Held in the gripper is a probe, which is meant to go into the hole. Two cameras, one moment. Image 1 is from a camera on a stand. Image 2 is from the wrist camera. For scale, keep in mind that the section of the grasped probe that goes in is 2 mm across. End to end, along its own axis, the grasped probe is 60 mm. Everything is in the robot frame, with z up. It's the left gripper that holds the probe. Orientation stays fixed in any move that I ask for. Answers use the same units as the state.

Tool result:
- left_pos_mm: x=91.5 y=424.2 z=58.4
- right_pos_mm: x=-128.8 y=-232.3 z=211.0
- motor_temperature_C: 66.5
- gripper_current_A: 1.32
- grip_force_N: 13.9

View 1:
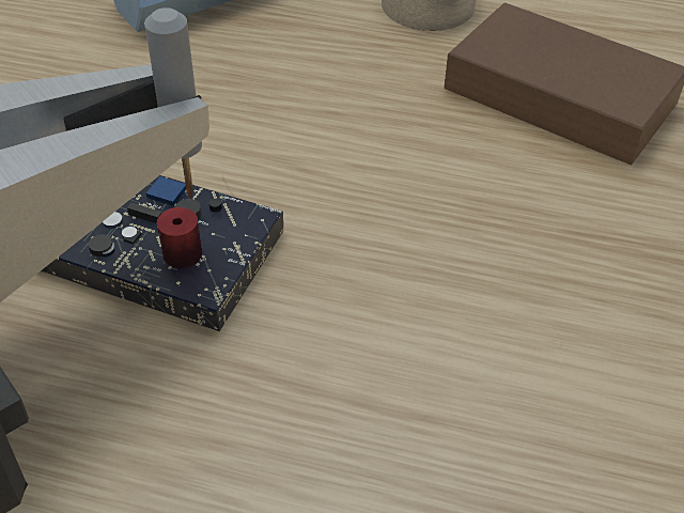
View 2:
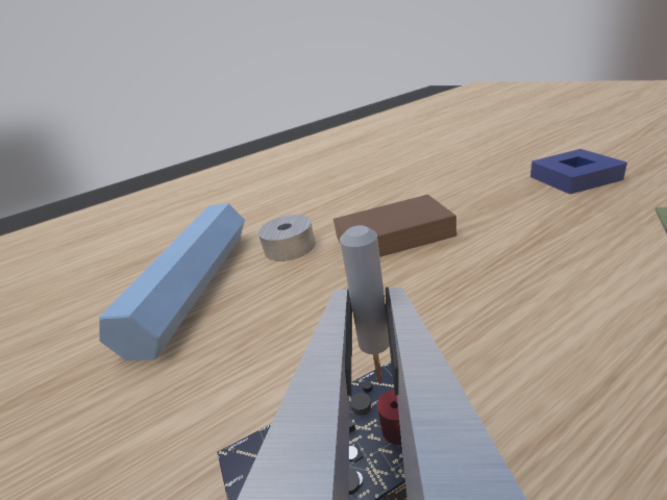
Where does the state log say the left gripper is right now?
x=91.5 y=424.2 z=58.4
